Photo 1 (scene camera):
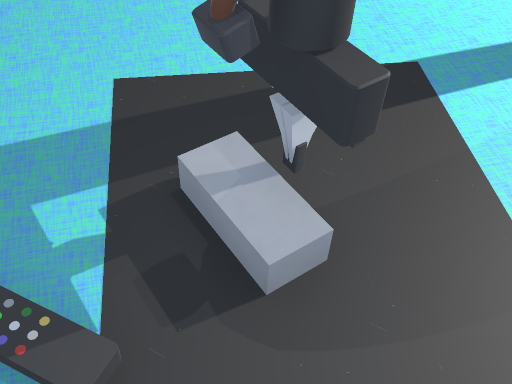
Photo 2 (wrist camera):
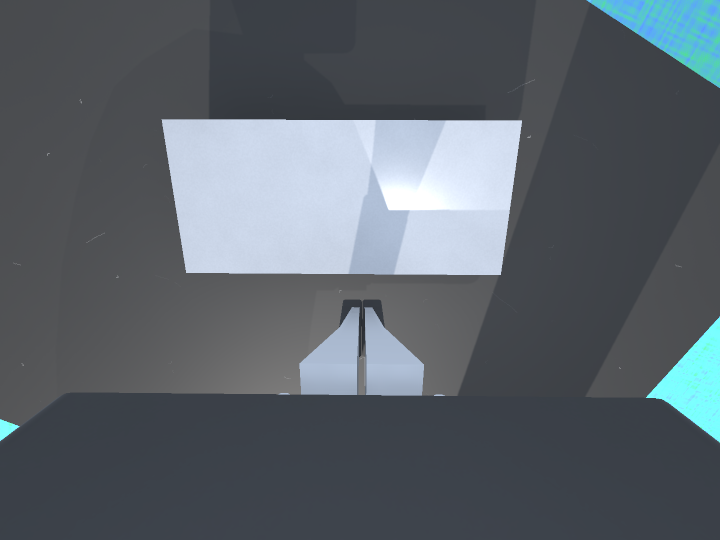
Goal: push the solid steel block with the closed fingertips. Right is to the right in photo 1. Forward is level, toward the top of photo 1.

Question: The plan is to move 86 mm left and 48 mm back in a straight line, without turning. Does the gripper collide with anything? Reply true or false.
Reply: true
